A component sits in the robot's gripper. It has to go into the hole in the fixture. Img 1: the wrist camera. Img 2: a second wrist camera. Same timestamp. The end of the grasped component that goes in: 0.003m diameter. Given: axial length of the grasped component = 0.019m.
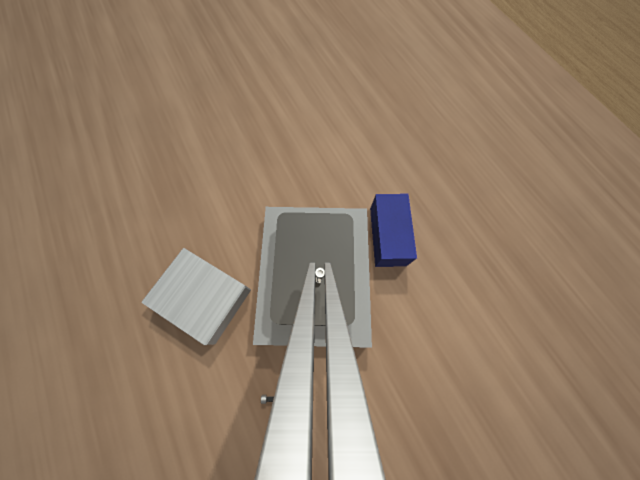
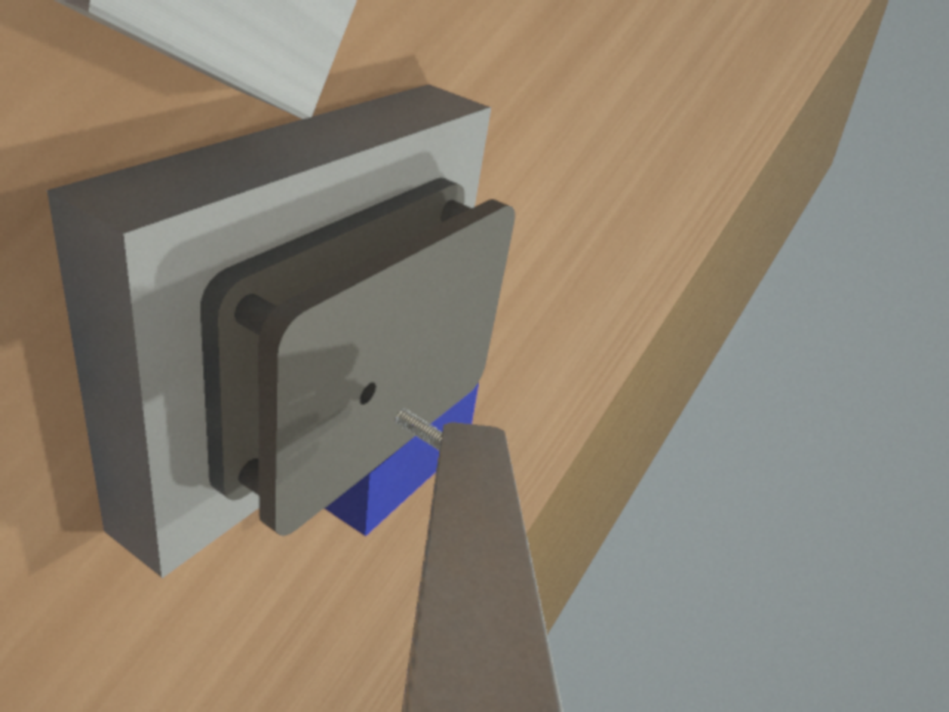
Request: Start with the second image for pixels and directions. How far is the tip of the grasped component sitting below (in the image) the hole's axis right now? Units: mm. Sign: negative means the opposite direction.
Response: 0.5
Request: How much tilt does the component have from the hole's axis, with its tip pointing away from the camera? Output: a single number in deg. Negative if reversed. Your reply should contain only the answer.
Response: -1
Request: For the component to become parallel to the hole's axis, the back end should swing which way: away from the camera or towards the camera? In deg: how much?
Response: towards, 1°
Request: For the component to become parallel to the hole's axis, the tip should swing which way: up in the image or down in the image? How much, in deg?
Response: down, 2°
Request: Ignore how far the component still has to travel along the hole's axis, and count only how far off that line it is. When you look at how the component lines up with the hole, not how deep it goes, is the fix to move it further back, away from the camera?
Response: No
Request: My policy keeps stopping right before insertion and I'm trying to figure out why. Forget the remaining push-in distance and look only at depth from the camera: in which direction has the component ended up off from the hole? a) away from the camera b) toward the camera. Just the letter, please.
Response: a
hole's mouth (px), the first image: [316, 283]
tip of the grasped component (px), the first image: [318, 280]
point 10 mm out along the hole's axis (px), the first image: [316, 280]
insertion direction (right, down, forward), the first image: [0.00, 0.32, 0.95]
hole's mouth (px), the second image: [367, 393]
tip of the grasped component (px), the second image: [400, 415]
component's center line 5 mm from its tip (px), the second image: [423, 430]
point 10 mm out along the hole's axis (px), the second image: [414, 420]
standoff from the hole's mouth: 6.6 mm
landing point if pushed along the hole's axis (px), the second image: [369, 397]
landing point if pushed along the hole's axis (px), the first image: [318, 282]
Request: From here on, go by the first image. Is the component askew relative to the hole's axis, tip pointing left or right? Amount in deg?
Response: left, 2°
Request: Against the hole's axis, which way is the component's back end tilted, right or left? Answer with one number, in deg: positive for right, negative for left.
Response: 2
